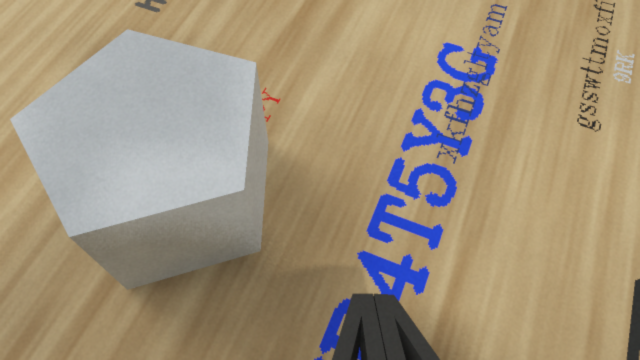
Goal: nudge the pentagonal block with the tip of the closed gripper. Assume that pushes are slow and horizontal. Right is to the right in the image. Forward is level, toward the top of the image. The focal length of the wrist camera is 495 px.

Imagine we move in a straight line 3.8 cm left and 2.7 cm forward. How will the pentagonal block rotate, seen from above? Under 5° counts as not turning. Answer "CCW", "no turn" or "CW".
no turn

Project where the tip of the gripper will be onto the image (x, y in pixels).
[195, 184]

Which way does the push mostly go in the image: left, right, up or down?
left

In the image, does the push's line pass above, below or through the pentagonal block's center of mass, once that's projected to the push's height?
Through it
